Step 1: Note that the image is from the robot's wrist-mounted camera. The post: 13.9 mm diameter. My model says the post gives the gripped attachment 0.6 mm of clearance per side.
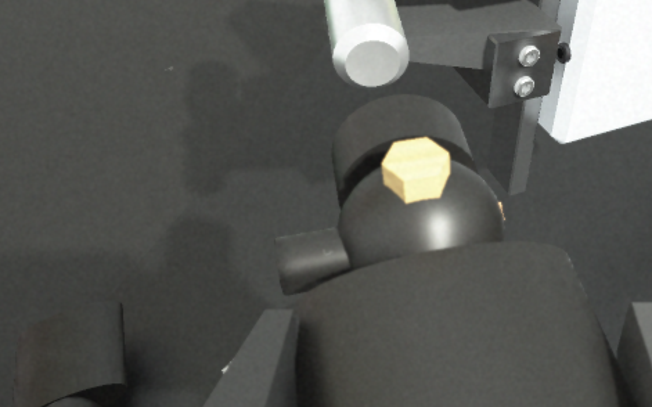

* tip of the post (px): (372, 63)
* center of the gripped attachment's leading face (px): (398, 148)
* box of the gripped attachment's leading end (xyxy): [331, 93, 462, 196]
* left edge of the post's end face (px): (345, 69)
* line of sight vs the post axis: 33.7 degrees
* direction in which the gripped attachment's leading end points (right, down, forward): [-0.24, -0.66, 0.71]
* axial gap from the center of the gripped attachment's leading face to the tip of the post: 26 mm
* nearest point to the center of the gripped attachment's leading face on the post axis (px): (393, 156)
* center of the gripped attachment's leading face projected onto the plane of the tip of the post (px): (376, 55)

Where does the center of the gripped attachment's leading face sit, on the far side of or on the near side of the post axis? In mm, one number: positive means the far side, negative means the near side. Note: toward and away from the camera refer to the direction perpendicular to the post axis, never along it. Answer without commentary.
-2

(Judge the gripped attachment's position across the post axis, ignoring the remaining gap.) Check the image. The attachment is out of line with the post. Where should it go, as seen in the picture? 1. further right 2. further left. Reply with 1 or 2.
2

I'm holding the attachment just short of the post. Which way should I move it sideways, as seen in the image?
Left.

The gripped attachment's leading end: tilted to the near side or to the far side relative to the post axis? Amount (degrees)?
0.7 degrees to the far side

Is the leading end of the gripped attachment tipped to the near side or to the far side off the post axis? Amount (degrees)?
0.7 degrees to the far side

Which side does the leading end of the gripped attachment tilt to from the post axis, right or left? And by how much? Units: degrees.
1.1 degrees left
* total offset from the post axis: 2 mm
